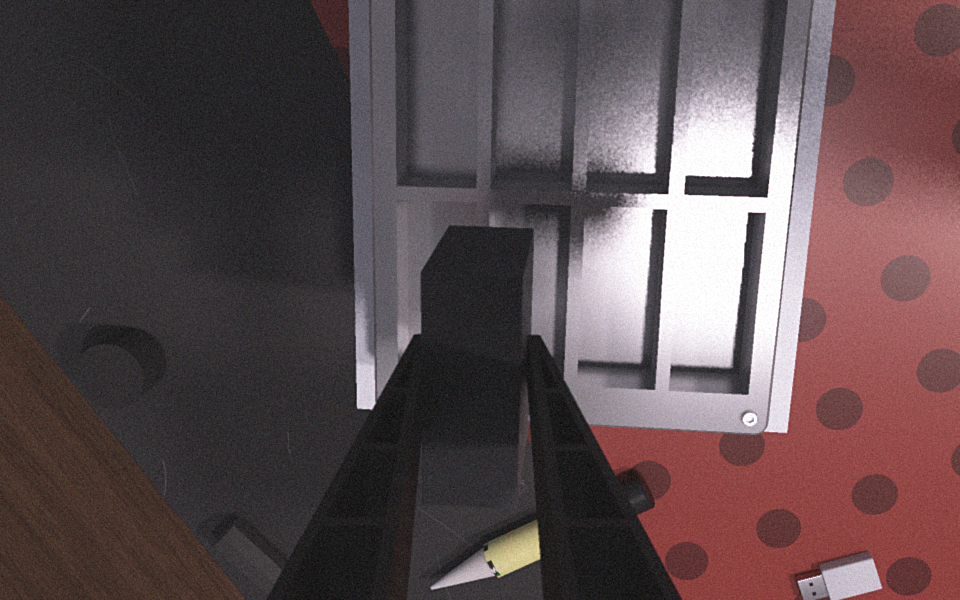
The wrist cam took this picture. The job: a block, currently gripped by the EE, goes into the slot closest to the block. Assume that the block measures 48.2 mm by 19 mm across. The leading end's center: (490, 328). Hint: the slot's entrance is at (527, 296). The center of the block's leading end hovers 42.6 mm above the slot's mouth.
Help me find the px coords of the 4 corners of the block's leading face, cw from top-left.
(449, 225), (534, 228), (528, 426), (448, 422)
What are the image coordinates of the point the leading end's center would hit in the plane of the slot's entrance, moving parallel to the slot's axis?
(505, 281)
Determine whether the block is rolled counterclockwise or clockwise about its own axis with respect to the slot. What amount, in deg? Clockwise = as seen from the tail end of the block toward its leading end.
0°
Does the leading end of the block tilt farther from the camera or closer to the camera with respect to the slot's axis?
closer
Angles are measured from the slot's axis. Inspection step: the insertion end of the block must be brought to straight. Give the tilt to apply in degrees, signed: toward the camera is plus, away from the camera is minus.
-2°
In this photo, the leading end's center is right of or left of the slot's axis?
left
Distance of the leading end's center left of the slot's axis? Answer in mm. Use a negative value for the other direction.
+7.0
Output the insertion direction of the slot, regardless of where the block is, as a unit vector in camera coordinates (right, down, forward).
[0.10, -0.27, 0.96]
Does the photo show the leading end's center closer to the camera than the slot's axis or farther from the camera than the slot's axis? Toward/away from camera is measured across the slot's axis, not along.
closer
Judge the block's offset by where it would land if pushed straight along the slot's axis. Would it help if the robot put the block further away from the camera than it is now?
Yes
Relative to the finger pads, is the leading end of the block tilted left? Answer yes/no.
no
